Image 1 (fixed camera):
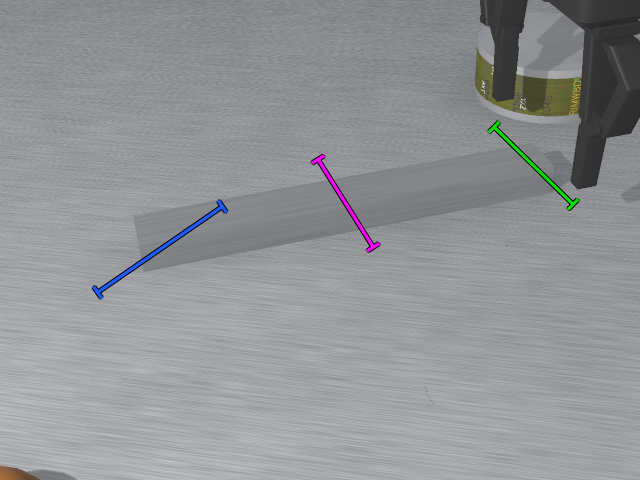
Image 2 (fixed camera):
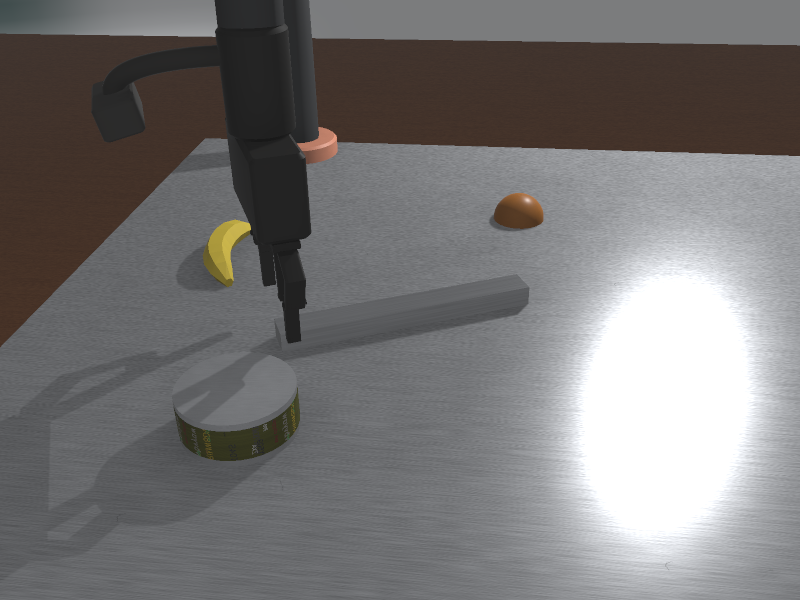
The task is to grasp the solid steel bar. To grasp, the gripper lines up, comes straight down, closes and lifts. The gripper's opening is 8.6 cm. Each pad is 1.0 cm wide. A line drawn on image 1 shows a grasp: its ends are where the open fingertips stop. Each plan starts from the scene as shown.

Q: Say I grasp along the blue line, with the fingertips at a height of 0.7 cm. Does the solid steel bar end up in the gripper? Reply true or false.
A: false

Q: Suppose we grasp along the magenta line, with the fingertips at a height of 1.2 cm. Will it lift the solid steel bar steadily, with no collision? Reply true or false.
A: true
